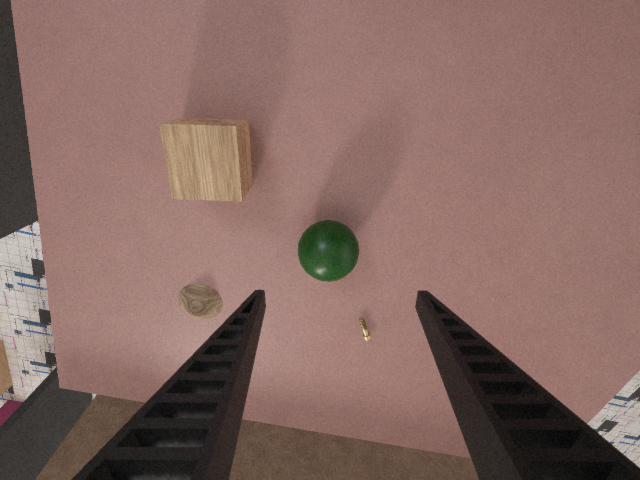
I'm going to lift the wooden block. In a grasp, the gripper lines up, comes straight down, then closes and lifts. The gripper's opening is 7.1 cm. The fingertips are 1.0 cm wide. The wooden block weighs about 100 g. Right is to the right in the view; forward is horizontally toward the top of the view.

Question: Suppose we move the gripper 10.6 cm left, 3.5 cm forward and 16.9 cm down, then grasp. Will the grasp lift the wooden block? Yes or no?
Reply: Yes
